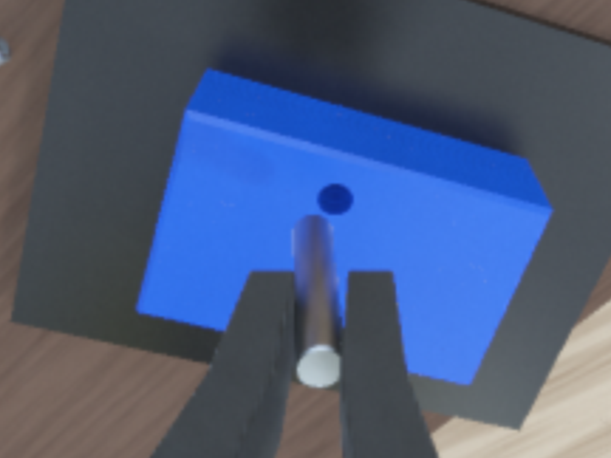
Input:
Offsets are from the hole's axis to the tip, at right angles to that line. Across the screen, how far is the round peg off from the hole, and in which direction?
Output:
4.9 mm to the left
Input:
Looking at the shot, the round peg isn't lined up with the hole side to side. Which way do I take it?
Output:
Right
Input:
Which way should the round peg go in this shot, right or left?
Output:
It should go right.
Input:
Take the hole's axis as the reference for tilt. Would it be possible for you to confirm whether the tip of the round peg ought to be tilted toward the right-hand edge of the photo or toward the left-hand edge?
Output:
It ought to be tilted toward the right-hand edge.
